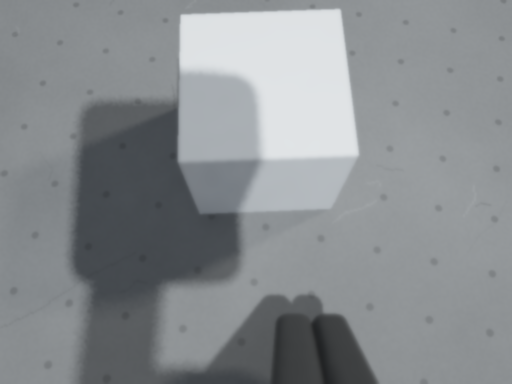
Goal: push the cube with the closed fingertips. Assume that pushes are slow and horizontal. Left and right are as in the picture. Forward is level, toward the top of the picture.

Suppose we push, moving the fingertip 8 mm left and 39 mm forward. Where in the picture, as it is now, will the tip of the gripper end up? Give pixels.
(267, 162)

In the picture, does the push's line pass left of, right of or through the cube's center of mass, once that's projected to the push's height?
Through it

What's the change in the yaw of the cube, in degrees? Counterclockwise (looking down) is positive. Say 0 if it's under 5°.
0

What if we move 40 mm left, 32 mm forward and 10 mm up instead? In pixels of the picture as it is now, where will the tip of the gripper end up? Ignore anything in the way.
(101, 173)
